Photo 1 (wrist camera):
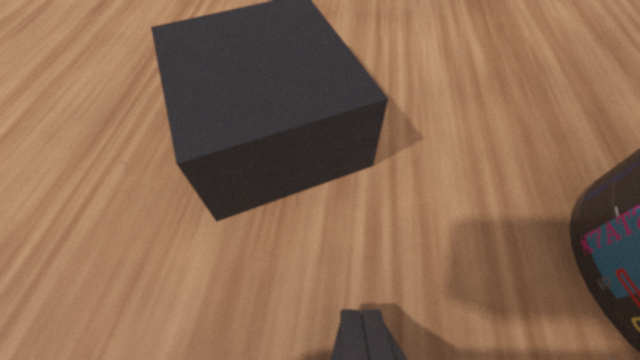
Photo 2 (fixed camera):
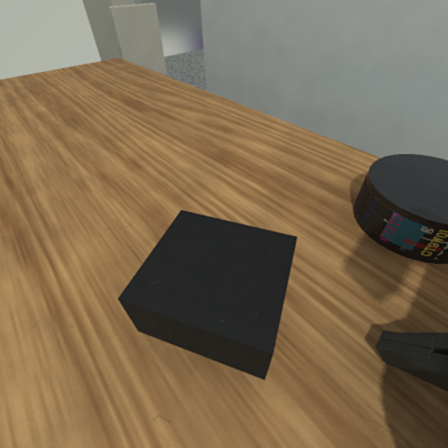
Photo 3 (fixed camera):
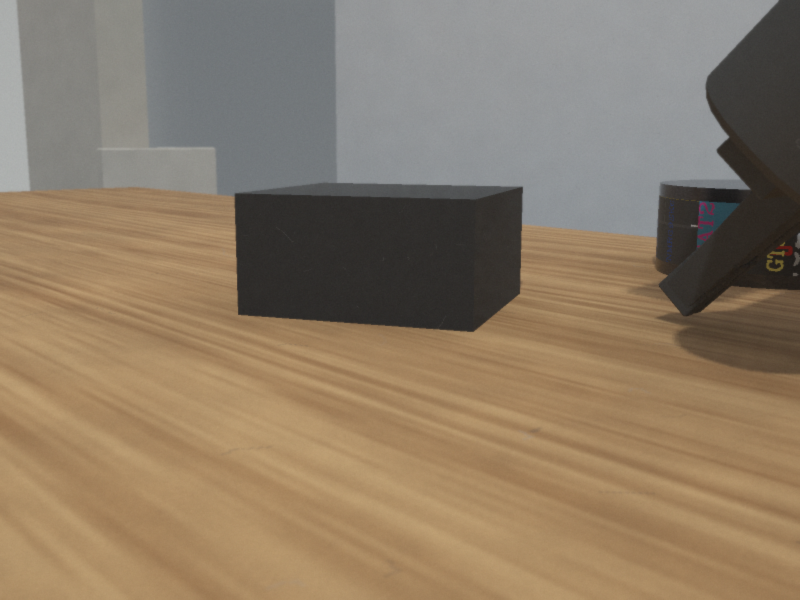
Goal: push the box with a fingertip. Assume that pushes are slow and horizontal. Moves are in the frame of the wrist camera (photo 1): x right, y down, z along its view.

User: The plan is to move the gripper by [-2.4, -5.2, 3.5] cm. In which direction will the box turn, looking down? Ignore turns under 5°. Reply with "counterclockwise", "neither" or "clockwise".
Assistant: neither
